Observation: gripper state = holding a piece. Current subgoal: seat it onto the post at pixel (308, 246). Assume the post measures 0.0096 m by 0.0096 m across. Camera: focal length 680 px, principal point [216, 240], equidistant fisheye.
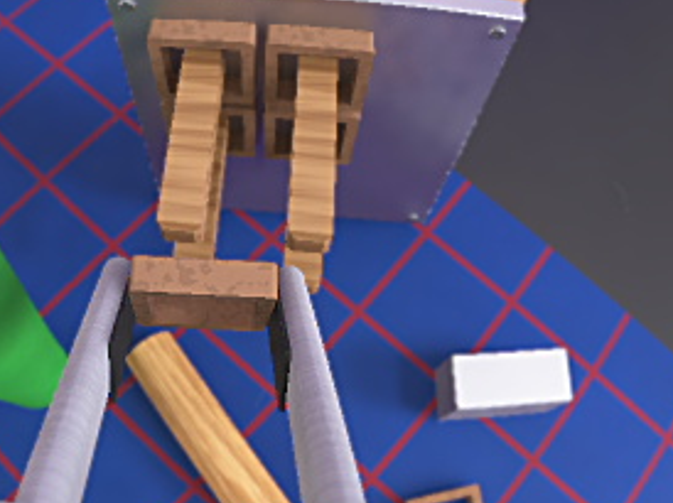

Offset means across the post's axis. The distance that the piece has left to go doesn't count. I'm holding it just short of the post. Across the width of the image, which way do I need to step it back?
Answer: To the right.

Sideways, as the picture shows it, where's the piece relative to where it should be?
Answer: Too far left

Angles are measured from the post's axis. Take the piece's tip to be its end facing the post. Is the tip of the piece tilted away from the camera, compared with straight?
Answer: No

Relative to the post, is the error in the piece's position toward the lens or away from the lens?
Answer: Toward the lens

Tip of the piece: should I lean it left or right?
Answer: Right.

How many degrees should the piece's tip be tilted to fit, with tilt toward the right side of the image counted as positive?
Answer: 4°

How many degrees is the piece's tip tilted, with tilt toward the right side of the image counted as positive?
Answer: -4°
